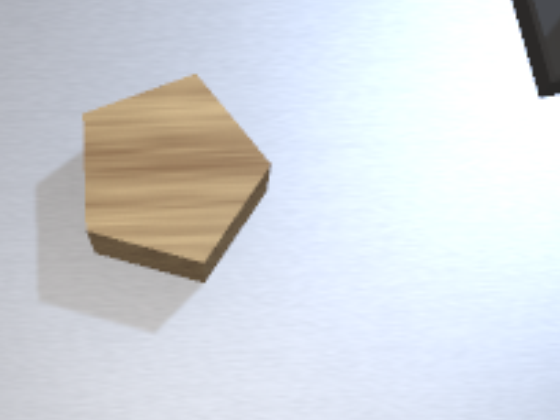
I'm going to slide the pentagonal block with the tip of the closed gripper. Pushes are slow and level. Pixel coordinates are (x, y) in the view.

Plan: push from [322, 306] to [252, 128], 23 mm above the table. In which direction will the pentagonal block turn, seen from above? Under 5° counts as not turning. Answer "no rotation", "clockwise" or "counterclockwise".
counterclockwise
